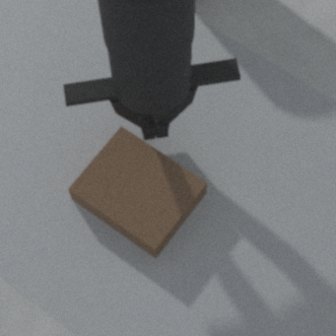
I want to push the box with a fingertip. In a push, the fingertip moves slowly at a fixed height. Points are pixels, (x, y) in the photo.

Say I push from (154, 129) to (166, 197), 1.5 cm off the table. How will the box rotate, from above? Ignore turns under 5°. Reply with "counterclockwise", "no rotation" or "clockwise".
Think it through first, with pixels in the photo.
In the photo, it goes mostly down.
The center of mass is at (138, 191).
The push's line passes right of the center of mass.
Pushing down, right of the center of mass, turns it clockwise.
Answer: clockwise
